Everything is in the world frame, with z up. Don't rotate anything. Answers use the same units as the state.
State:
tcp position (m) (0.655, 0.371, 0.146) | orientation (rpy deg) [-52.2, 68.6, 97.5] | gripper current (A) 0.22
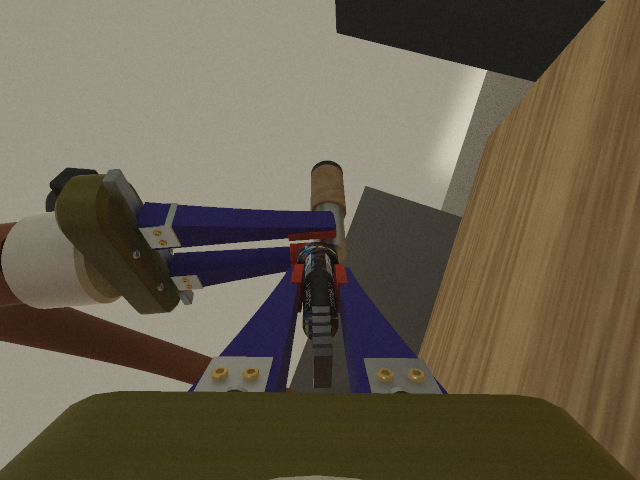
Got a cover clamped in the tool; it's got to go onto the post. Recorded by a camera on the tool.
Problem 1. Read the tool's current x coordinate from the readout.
0.655 m
